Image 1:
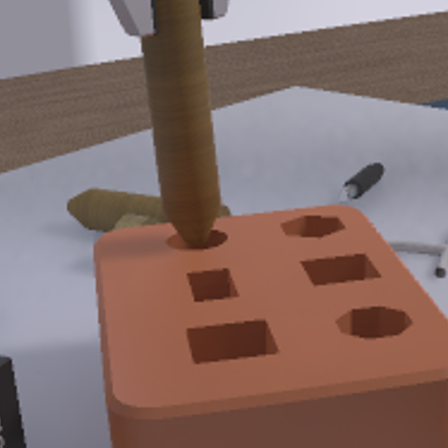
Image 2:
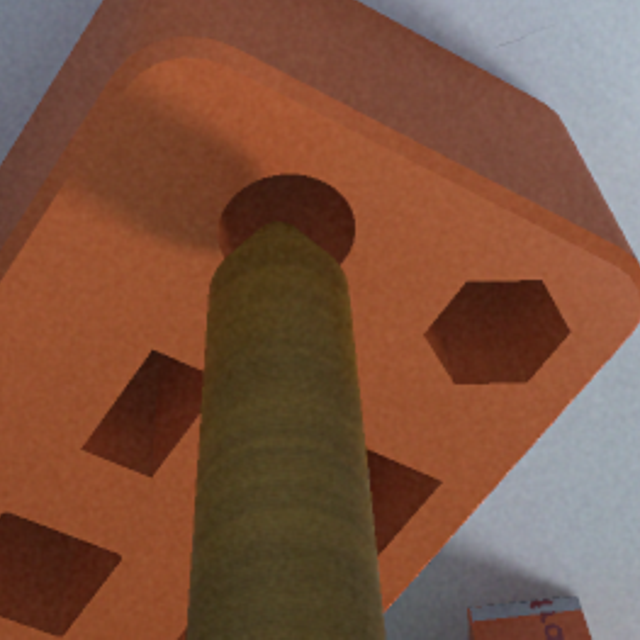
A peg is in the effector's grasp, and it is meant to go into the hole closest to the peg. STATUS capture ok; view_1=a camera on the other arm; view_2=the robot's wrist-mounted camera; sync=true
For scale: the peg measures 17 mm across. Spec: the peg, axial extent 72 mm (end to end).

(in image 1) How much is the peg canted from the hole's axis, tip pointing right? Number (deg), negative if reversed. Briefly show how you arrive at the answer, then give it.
Tip at [196, 240]
50 mm back along its center line: [175, 70]
If it were straight, that would be at [182, 69]
The difference has a component of 6.7 px left
At about 3.66 px/mm, that's 6.7 / 3.66 = 1.8 mm
Its tail end leans asin(1.8 / 50) = 2° that way, so its tip points right
Answer: 2
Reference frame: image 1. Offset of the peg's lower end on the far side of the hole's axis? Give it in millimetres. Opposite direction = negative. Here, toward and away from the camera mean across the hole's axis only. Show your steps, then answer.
Image 1: tip at [196, 240], hole at [196, 239]
Image 2: tip at [278, 241], hole at [286, 232]
Let g be the gap along the axis, d the offset away from image 1's camera, and s the offset to the right in image 1
s ≈ -0.2 mm
In image 1 it looks -0.3 mm out along the axis: 0.94 g + 0.34 d = -0.3
In image 2 it looks 1.0 mm out along the axis: 0.61 g - 0.59 d + 0.53 s = 1.0
Solving: g = 0.3 mm, d = -1.6 mm
Answer: -1.6
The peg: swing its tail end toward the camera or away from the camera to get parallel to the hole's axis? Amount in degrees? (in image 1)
away, 1 degree
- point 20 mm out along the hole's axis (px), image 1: [191, 173]
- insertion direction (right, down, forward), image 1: [0.06, 0.96, 0.29]
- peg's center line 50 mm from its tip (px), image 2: [285, 605]
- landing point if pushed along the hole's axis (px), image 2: [277, 240]
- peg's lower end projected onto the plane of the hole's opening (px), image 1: [196, 241]
